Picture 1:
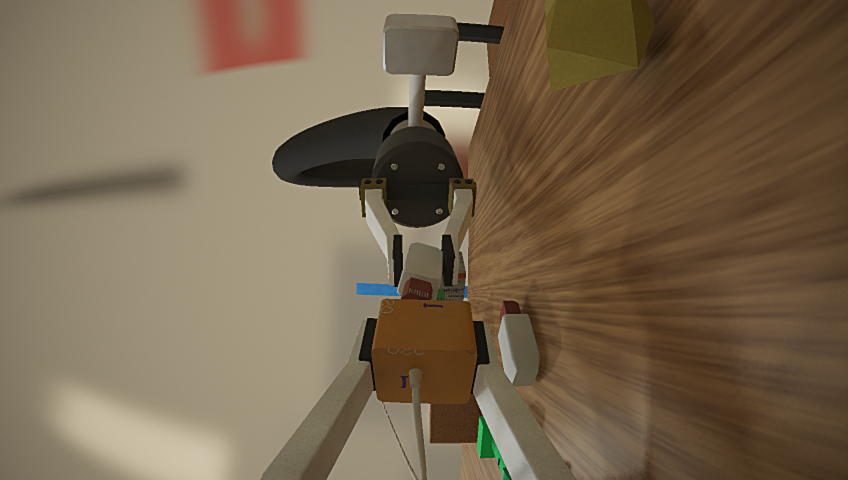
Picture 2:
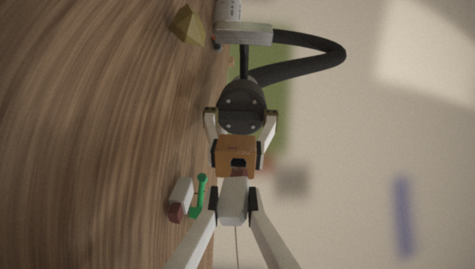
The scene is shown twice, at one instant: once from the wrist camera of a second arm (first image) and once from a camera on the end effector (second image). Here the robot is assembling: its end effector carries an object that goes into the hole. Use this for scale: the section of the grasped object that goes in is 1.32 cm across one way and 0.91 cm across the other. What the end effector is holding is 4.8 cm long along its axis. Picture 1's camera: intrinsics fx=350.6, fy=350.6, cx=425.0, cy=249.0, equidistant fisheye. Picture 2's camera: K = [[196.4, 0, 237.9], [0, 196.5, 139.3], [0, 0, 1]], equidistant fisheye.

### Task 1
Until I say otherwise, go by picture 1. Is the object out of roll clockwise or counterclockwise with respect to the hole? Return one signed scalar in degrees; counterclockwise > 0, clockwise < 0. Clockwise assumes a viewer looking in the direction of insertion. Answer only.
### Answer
14
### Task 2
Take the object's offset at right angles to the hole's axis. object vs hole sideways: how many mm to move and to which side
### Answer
1.7 mm, right
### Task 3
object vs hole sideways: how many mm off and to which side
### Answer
1.7 mm, left
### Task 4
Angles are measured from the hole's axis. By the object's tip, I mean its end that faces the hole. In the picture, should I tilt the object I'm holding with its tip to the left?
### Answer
No
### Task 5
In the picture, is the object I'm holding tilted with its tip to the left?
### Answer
Yes
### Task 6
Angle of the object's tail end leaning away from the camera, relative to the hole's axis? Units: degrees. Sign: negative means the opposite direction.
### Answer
3
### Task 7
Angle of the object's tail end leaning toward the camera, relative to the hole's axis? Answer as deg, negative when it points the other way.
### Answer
-3
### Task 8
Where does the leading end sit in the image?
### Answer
[415, 304]
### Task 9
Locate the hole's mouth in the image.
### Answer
[418, 321]
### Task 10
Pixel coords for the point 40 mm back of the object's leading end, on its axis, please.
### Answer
[424, 260]
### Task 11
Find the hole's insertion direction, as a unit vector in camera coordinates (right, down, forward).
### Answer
[-0.02, 0.50, -0.87]
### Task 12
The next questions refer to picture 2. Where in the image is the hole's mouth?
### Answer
[238, 162]
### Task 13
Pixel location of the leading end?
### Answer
[239, 171]
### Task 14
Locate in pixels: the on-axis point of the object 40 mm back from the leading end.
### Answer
[231, 212]
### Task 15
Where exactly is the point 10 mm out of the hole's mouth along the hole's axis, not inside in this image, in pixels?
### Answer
[237, 170]
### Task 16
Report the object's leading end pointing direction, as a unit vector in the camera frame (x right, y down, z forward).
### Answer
[0.13, -0.56, 0.82]
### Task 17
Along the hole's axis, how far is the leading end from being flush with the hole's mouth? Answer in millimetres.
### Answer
11.1 mm
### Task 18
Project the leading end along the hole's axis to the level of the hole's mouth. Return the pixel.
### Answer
[240, 162]
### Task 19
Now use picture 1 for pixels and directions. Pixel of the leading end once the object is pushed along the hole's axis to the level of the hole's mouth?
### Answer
[414, 321]
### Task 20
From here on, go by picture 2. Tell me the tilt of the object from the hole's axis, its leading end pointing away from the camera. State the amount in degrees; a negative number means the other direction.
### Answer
-4
